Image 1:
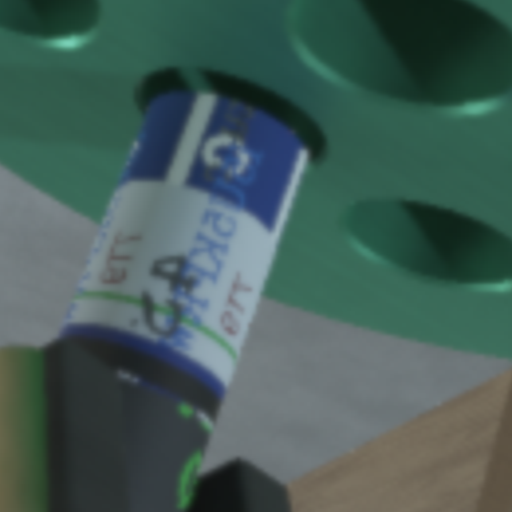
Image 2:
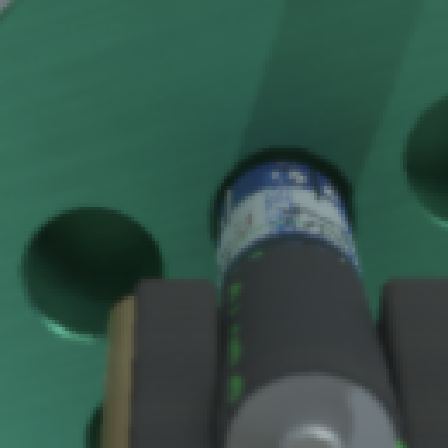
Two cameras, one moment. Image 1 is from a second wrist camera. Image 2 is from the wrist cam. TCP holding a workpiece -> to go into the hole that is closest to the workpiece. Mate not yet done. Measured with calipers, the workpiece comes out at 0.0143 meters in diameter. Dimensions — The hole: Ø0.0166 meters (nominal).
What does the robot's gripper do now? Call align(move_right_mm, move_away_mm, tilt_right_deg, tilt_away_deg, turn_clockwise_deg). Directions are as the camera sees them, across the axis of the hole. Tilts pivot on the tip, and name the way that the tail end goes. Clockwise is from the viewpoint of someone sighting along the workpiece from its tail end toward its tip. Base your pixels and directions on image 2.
align(0.2, 0.1, 0, 0, 0)
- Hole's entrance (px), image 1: (229, 123)
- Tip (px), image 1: (227, 133)
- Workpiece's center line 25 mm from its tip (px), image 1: (128, 397)
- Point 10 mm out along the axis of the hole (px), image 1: (191, 223)
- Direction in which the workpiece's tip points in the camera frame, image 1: [0.37, -0.87, 0.33]
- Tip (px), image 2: (281, 220)
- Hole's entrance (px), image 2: (283, 218)
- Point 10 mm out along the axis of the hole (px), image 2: (288, 250)
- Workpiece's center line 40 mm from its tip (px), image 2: (303, 387)
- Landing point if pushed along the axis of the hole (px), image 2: (281, 217)
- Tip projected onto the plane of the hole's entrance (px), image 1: (230, 124)
